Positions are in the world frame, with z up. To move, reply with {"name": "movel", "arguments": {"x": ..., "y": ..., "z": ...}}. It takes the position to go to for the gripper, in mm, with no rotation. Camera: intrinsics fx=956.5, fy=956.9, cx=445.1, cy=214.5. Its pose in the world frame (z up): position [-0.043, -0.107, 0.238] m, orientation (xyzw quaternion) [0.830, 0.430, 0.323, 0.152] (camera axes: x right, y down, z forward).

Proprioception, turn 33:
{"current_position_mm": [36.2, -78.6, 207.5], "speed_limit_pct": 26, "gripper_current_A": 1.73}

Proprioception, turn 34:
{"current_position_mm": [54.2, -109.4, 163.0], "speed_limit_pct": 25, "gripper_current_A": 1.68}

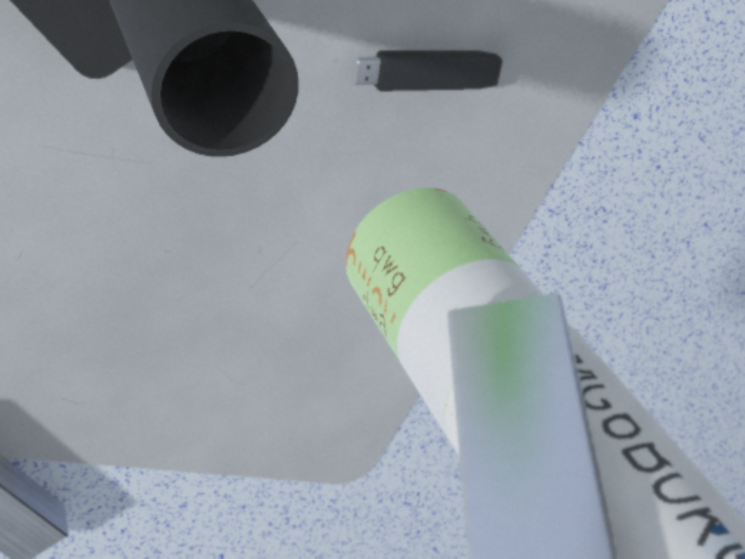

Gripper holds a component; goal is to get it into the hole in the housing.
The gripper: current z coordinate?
163.0
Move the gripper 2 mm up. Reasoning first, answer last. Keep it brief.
Now at [54.2, -109.4, 163.0]
Move by [0.0, 0.0, 2.0]
x: 54.2 + 0.0 = 54.2
y: -109.4 + 0.0 = -109.4
z: 163.0 + 2.0 = 165.0
Answer: {"name": "movel", "arguments": {"x": 54.2, "y": -109.4, "z": 165.0}}
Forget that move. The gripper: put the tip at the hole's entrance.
{"name": "movel", "arguments": {"x": 38.8, "y": -120.0, "z": 119.7}}
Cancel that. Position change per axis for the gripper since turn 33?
[18.0, -30.8, -44.5]
